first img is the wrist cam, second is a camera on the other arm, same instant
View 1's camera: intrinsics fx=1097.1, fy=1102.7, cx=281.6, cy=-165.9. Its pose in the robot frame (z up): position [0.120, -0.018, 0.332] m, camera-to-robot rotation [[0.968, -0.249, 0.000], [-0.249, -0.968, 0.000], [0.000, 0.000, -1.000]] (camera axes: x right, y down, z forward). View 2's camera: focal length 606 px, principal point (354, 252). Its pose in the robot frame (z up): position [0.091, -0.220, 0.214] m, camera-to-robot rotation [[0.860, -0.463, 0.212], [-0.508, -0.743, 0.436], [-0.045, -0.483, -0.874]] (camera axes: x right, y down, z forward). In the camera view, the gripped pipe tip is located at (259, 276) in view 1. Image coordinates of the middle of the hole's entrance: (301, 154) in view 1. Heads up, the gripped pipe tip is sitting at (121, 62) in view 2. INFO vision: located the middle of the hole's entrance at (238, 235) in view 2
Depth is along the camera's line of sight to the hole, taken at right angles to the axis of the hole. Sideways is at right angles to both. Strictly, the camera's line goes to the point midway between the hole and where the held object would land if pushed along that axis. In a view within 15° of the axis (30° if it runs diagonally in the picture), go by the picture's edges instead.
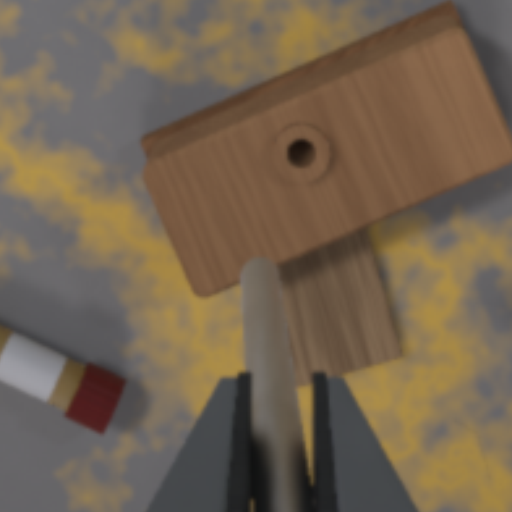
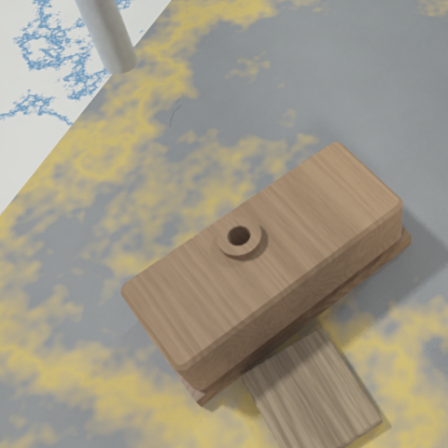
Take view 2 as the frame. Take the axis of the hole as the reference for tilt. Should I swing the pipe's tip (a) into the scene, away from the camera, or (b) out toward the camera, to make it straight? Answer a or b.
a
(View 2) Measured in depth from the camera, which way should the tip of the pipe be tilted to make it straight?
Away from the camera
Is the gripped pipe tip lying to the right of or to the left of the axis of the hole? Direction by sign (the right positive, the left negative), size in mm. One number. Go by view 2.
-9
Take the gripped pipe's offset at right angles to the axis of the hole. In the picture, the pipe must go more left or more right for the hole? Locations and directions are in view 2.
More right
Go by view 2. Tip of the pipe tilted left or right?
Left
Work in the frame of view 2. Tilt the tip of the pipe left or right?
Right
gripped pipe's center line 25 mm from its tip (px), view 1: (264, 325)
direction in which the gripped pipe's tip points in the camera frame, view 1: [-0.05, 0.06, 1.00]
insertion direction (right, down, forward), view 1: [0.00, 0.00, 1.00]
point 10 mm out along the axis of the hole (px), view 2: (232, 220)
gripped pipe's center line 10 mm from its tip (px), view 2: (105, 25)
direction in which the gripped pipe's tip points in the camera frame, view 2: [0.01, 0.55, 0.84]
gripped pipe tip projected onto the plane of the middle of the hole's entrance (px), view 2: (212, 242)
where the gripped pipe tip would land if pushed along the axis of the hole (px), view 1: (266, 154)
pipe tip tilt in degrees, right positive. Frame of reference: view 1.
-3
